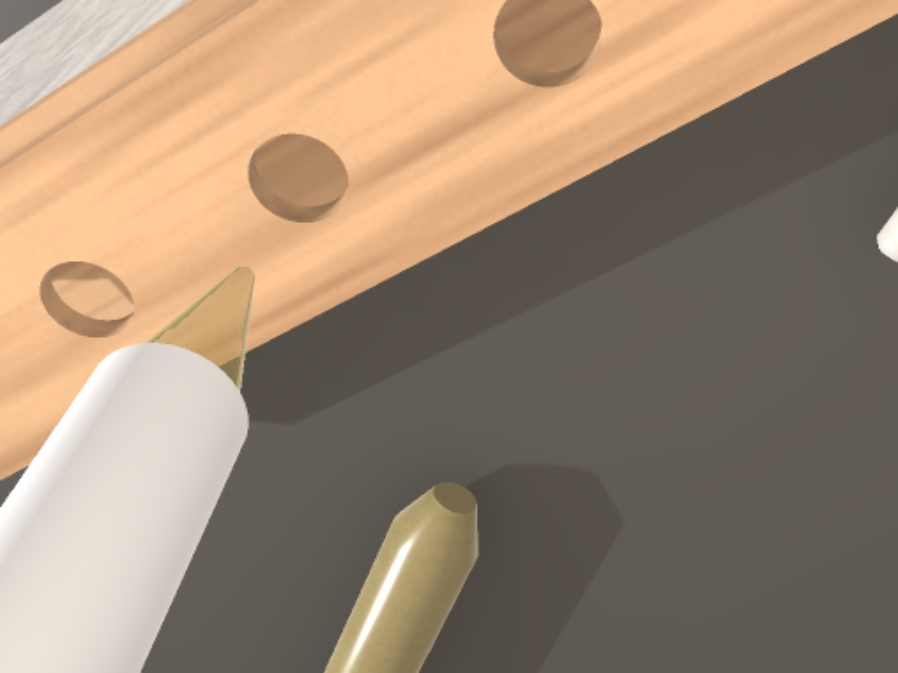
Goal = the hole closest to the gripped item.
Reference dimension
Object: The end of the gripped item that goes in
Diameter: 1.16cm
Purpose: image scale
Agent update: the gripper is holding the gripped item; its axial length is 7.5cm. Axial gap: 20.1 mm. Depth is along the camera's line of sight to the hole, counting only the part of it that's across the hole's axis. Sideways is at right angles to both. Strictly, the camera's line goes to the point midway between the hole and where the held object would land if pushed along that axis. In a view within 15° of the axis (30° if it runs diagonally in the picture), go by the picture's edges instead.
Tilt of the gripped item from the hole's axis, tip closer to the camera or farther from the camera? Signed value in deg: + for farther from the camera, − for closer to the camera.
2
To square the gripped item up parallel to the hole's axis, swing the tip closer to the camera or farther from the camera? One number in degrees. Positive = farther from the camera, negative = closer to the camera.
-2
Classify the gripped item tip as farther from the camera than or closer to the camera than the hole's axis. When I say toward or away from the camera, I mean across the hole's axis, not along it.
farther
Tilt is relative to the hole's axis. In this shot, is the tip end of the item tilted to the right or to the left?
It's tilted to the right.
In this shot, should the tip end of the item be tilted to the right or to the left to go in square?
It should be tilted to the left.
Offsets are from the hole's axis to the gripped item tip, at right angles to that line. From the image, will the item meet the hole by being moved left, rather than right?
No
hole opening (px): (298, 179)
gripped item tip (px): (244, 275)
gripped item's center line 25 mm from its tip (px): (165, 416)
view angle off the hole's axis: 31°
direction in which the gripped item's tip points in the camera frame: [0.08, -0.54, 0.84]
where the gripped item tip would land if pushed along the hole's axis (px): (280, 184)
